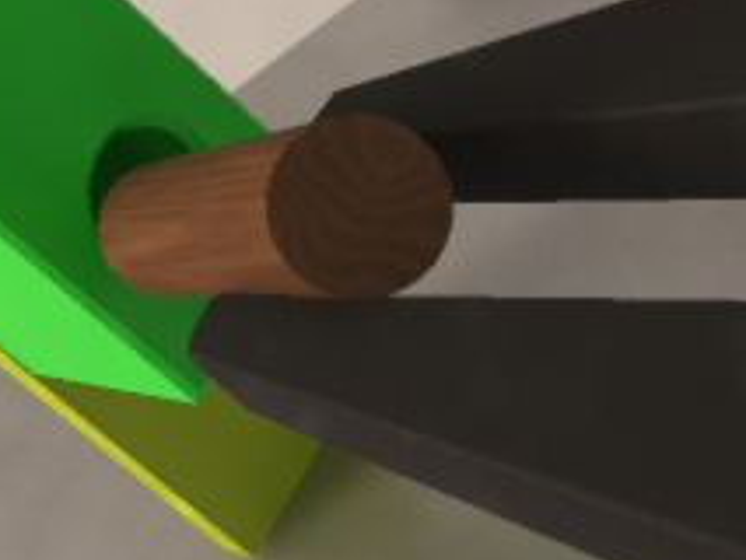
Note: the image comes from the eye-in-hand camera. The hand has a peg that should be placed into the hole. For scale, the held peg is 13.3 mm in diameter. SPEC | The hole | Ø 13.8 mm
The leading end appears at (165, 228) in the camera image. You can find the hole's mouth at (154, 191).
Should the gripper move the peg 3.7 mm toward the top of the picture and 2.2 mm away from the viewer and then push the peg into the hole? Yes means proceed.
No. Swing the peg's back end 3° toward the bottom of the picture and 18° away from the viewer, pivoting on its leading end. Then make that move, and slide it straight in.
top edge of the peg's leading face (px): (164, 162)
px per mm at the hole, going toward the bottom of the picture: 9.8
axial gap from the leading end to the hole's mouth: 4.8 mm
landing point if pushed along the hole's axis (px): (136, 228)
